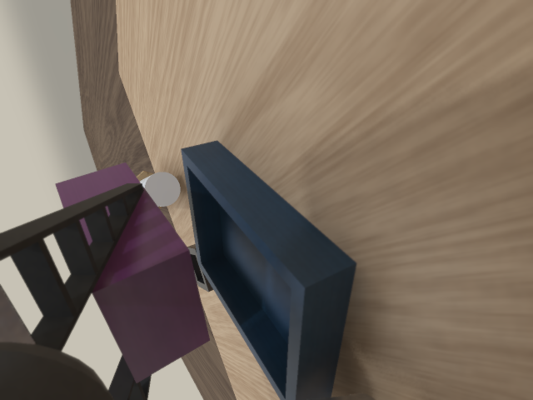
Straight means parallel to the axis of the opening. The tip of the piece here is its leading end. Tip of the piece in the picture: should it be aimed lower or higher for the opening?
lower
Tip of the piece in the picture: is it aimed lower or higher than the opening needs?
higher
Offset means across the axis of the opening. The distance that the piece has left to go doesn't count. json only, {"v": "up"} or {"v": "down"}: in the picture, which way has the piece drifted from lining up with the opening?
{"v": "up"}
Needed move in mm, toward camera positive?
16.6 mm
